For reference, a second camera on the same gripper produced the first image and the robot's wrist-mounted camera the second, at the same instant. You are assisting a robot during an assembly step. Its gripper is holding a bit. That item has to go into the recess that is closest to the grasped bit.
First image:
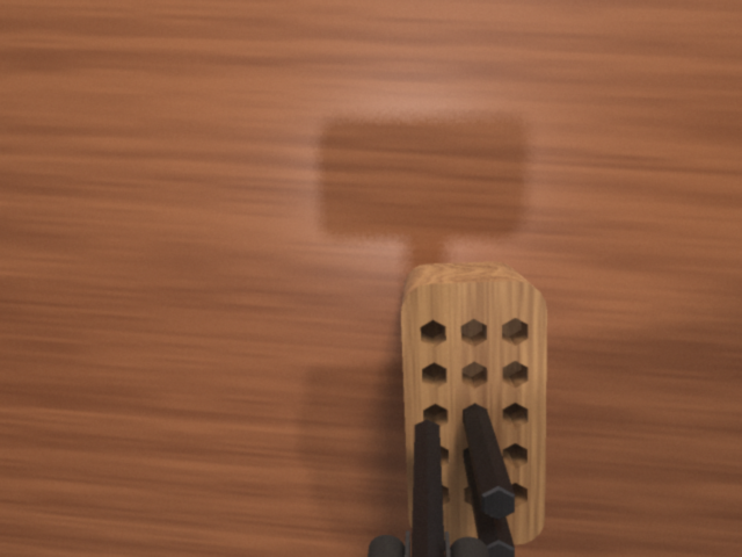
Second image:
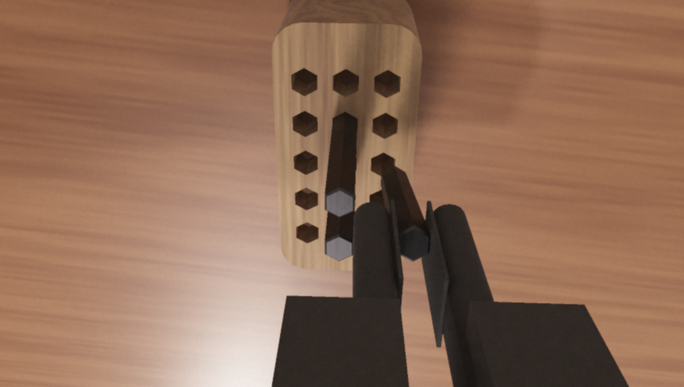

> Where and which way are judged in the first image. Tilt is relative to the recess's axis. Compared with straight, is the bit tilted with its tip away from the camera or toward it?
It's tilted with its tip toward the camera.

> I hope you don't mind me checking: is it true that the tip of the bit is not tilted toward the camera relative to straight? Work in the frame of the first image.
No

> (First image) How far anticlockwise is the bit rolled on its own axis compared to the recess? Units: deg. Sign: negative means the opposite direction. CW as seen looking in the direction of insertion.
0

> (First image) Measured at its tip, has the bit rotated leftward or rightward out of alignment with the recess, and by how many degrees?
Rightward, 2°

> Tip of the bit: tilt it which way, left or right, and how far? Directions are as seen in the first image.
2° to the left
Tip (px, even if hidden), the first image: (427, 429)
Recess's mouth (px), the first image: (435, 416)
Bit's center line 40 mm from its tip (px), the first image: (428, 547)
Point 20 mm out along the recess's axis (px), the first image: (438, 448)
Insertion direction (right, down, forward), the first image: [0.08, -0.17, 0.98]
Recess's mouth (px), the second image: (383, 164)
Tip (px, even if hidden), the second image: (393, 178)
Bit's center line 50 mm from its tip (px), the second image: (410, 234)
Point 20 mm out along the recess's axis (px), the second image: (384, 197)
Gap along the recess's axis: 8.6 mm
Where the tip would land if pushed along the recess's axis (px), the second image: (391, 165)
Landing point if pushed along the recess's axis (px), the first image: (426, 416)

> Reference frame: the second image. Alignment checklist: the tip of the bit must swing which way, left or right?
right

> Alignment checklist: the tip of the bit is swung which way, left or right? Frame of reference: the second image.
left
